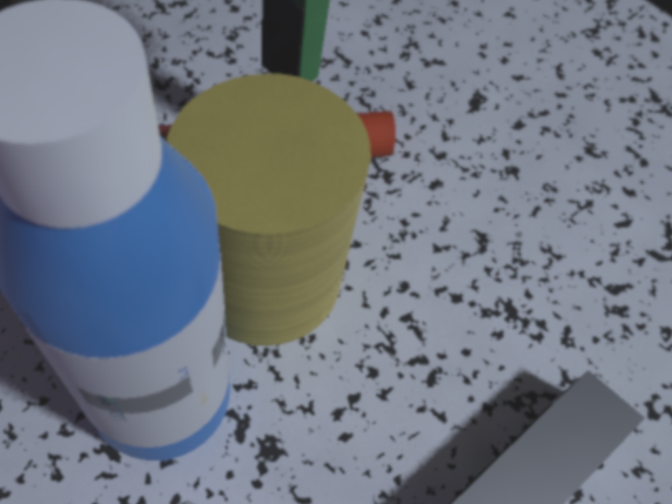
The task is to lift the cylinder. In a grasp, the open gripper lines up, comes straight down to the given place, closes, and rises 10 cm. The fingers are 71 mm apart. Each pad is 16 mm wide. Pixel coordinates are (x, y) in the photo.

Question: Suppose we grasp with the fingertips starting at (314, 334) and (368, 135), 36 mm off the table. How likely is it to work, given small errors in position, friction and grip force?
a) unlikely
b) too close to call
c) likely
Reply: b
